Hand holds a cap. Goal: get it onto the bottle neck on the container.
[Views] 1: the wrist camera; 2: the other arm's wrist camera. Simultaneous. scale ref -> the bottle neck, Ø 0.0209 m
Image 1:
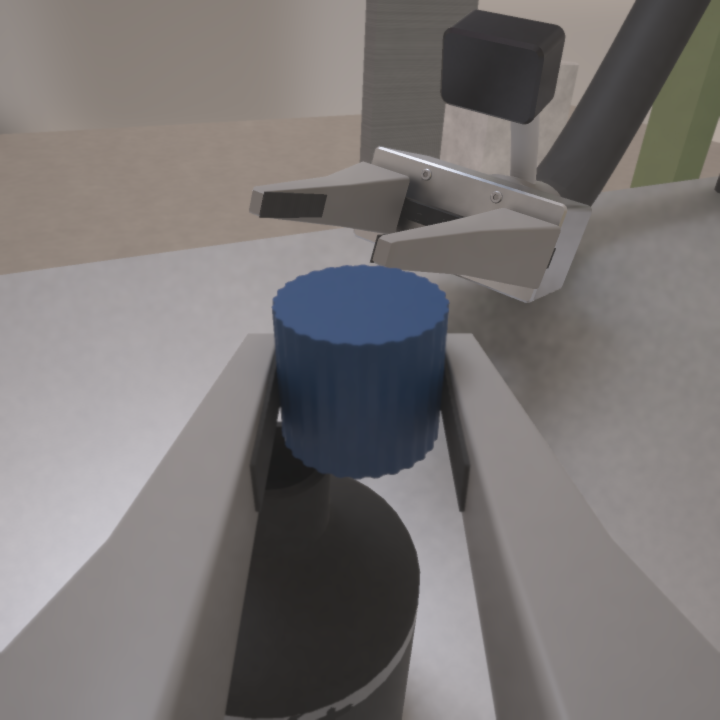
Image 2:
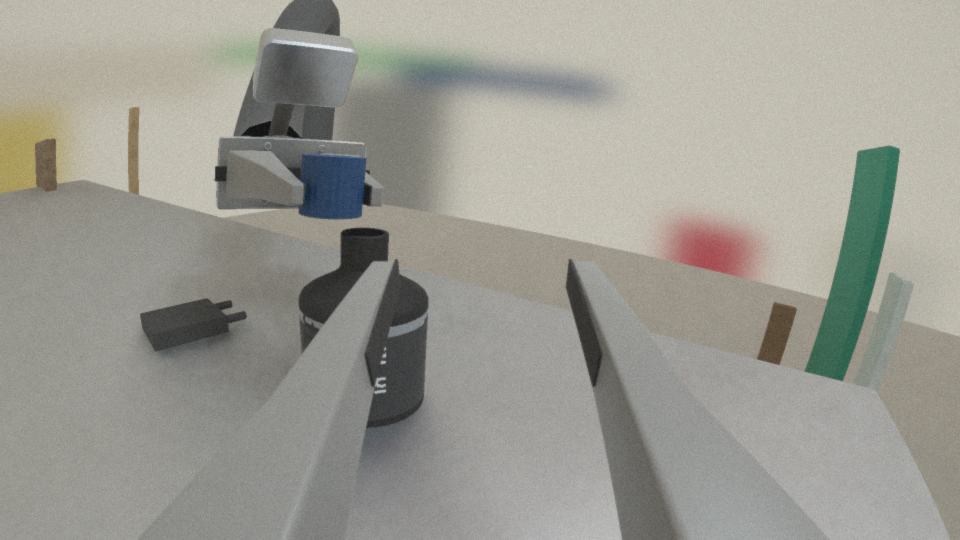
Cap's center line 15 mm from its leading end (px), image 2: (332, 177)
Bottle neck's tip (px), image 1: (272, 455)
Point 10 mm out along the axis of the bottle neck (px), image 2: (365, 209)
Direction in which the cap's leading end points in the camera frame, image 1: [0.00, 0.85, 0.53]
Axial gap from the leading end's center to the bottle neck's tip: 8.2 mm

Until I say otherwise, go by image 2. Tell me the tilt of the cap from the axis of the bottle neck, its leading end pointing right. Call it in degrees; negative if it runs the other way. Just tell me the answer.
-2

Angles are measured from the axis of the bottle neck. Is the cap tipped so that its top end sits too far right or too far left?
right
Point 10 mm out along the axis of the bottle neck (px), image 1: (270, 411)
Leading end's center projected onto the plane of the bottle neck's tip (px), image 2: (329, 233)
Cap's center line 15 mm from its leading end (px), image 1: (360, 350)
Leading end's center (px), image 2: (330, 214)
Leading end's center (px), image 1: (360, 425)

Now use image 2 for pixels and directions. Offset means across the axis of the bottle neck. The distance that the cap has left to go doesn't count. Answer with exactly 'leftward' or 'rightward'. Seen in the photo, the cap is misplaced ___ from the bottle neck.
leftward

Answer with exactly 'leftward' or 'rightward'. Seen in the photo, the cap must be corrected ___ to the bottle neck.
rightward
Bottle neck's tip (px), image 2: (364, 232)
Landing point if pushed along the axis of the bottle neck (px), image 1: (358, 461)

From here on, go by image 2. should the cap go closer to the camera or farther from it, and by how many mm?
farther from the camera, 3.7 mm

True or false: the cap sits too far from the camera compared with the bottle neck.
False

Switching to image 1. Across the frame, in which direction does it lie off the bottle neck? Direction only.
right

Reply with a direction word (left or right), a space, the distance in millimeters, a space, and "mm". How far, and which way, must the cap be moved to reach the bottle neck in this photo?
left 15.4 mm
